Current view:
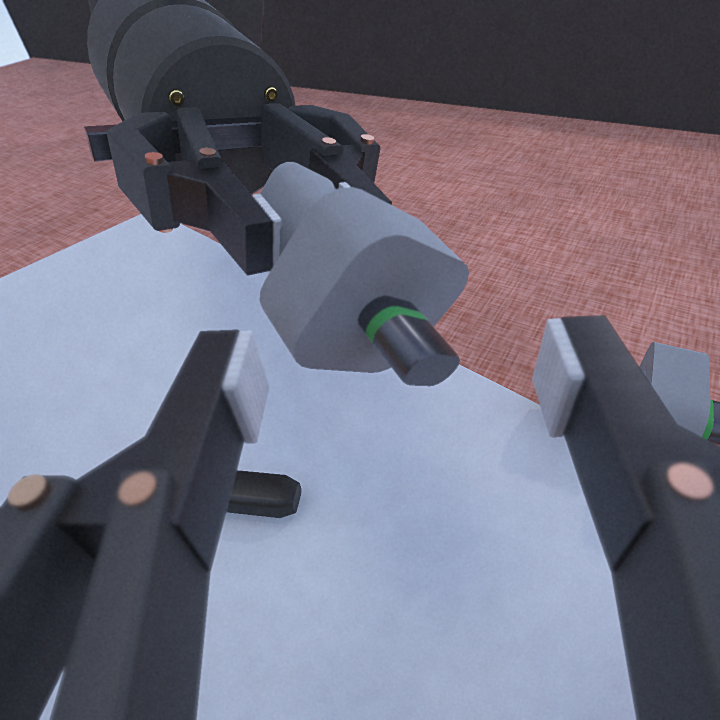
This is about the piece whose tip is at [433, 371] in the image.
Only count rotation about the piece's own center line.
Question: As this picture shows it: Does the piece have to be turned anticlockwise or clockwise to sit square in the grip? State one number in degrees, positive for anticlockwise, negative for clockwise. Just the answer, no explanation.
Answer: 29
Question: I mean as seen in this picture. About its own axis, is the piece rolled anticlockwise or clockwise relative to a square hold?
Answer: clockwise
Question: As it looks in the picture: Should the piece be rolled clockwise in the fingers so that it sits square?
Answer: no
